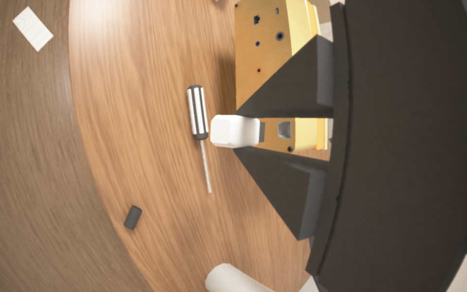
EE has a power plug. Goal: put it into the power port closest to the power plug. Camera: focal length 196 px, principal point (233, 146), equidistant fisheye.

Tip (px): (257, 131)
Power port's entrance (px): (284, 129)
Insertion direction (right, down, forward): [0.74, -0.09, 0.67]
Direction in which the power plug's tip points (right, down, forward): [0.53, -0.06, 0.85]
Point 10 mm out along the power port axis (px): (278, 130)
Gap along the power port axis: 41.9 mm
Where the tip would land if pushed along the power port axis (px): (283, 130)
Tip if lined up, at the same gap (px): (257, 131)
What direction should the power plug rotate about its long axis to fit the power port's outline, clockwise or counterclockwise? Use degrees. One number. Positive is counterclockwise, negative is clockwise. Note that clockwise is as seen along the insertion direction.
3
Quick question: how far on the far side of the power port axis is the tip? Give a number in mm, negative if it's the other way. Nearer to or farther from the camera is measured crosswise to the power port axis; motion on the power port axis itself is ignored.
0.7
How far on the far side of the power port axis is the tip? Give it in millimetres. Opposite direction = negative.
0.7
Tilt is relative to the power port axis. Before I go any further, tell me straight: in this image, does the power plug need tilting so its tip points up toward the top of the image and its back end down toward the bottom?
Yes
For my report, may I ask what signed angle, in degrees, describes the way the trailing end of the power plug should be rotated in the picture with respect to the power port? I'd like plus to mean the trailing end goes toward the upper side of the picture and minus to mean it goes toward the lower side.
-2°
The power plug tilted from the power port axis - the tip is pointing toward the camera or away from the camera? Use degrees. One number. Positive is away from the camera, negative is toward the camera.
16
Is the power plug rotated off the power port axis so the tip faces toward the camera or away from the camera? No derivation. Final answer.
Away
